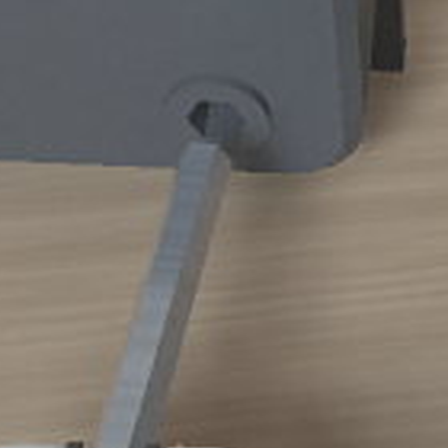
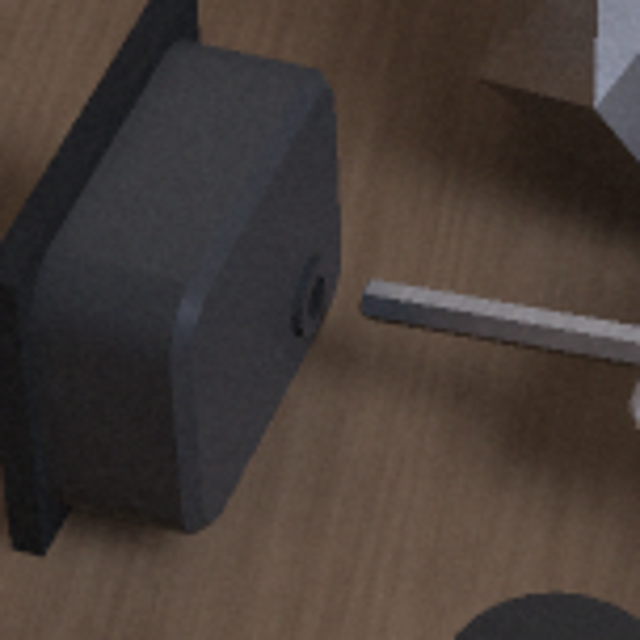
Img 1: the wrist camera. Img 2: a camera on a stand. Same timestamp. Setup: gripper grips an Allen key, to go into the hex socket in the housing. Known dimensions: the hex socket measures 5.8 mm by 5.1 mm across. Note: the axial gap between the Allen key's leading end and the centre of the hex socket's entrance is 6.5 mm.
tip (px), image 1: (206, 159)
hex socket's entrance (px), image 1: (216, 120)
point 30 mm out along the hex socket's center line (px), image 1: (178, 374)
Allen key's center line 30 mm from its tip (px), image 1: (138, 393)
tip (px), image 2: (367, 299)
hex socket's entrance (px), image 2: (316, 297)
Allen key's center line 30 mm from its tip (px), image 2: (603, 341)
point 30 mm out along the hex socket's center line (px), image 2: (557, 353)
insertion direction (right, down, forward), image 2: [-0.94, -0.20, 0.28]
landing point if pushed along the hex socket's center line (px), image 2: (315, 287)
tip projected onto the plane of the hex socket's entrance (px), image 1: (214, 107)

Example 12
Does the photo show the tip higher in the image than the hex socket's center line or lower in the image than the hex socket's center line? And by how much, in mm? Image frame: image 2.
higher, 1.2 mm

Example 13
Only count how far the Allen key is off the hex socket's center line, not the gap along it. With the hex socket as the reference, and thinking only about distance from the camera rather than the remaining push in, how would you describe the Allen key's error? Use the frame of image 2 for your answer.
Closer to the camera than the target

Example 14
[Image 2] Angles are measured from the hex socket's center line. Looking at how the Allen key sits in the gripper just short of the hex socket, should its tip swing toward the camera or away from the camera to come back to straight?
Its tip should swing 8° toward the camera.
